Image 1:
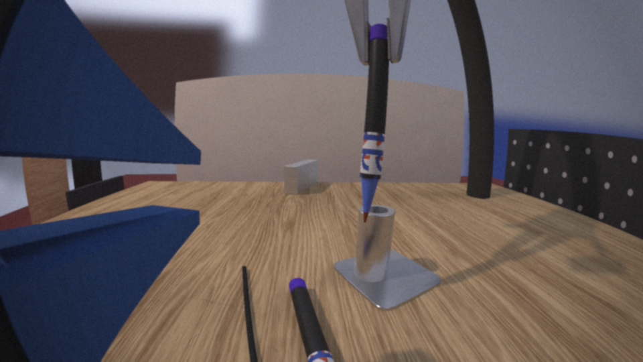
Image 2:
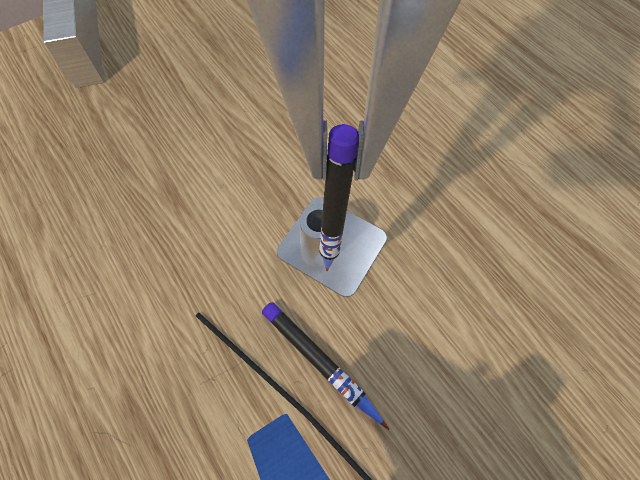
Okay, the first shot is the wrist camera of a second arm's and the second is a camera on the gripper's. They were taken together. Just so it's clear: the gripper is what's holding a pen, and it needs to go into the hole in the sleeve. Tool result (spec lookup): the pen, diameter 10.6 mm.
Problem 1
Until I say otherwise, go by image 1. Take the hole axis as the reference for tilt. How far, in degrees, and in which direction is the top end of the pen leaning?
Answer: 3° to the right
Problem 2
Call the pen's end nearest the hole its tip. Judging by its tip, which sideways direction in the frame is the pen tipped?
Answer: Left
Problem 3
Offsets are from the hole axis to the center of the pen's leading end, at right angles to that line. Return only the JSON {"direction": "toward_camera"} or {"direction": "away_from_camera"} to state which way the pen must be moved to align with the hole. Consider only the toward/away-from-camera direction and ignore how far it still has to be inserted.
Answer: {"direction": "away_from_camera"}
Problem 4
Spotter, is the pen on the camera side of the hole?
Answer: Yes
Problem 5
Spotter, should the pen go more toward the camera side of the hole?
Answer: No
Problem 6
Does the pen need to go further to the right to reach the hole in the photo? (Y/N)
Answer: Y
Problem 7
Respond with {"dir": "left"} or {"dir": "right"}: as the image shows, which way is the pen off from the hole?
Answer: {"dir": "left"}
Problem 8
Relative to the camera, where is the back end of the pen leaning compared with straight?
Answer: Away from the camera
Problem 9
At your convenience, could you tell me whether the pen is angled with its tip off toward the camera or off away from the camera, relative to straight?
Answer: Toward
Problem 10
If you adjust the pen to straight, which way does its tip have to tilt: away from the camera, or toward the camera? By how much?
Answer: Away from the camera, 6 degrees
